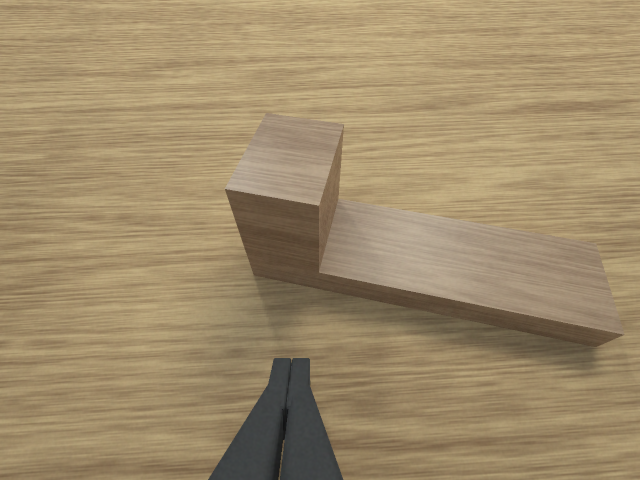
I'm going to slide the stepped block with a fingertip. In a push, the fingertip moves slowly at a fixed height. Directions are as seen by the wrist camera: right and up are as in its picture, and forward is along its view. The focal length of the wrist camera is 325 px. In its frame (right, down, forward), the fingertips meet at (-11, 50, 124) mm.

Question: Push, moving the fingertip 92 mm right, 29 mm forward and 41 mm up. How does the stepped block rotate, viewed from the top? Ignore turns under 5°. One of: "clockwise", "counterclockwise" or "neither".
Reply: counterclockwise
